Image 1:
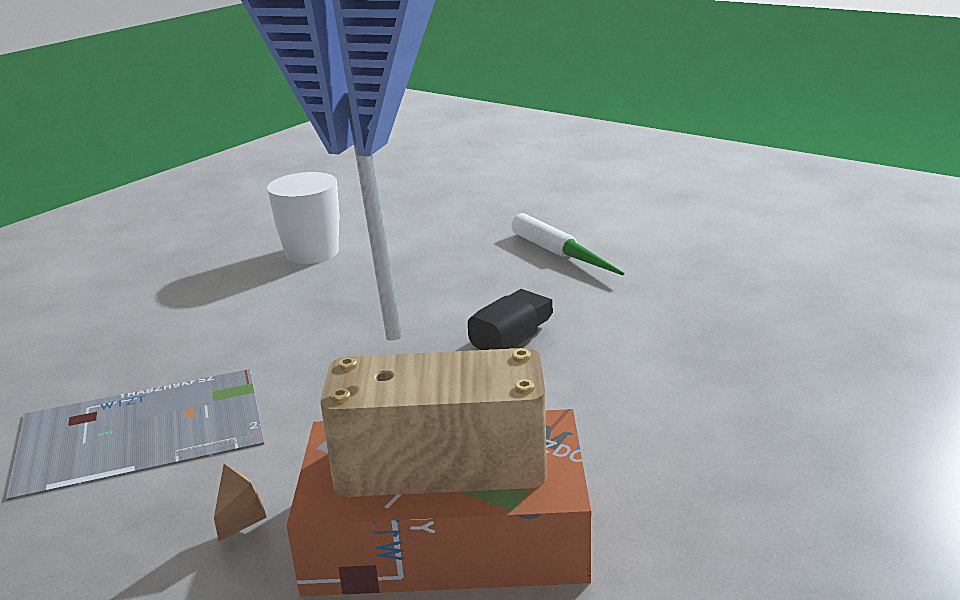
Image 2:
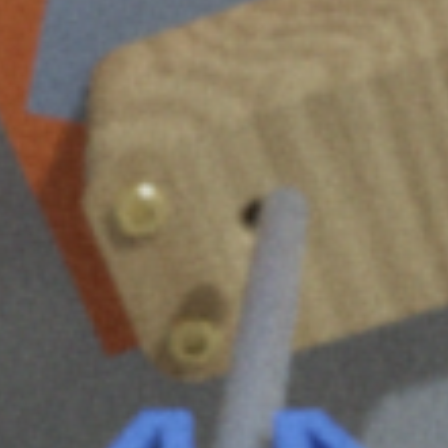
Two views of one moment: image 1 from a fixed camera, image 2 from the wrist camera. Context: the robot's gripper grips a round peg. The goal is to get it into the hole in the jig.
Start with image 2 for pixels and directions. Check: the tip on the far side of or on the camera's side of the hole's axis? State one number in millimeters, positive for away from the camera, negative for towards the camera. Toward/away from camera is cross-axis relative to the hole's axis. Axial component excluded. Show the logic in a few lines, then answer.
Image 2: tip at (284, 209), hole at (262, 222)
Image 1: tip at (394, 337), hole at (384, 375)
Let g be the gap along the axis, d the offset away from image 2's camera, and s the offset to the right in image 2
s ≈ 2.3 mm
In image 2 it looks -0.9 mm out along the axis: 0.47 g + 0.88 d - 0.01 s = -0.9
In image 1 it looks 10.4 mm out along the axis: 0.85 g - 0.49 d - 0.16 s = 10.4
Solving: g = 9.2 mm, d = -5.9 mm
Answer: -5.9

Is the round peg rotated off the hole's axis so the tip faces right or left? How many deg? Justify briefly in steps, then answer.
Tip at (284, 209)
30 mm back along its center line: (264, 329)
If it were straight, that would be at (311, 376)
The difference has a component of 39.2 px left
At about 12.25 px/mm, that's 39.2 / 12.25 = 3.2 mm
Its back end leans asin(3.2 / 30) = 6° that way, so its tip points right
Answer: right, 6°

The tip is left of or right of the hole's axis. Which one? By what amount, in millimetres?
right, 2.3 mm

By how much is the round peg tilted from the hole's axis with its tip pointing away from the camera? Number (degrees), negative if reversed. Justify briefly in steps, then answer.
If it were straight, the round peg would be seen about 28° from end-on
It's seen about 19° from end-on
Its back end leans 28 - 19 = 9° towards the camera, so its tip points away from the camera
Answer: 9
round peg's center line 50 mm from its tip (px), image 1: (365, 163)
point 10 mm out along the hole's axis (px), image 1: (380, 345)
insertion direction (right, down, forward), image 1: [0.05, 0.89, 0.46]
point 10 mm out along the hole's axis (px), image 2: (269, 269)
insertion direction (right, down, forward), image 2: [0.00, -0.53, 0.85]
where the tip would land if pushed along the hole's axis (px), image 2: (277, 167)
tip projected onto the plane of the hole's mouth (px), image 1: (397, 365)
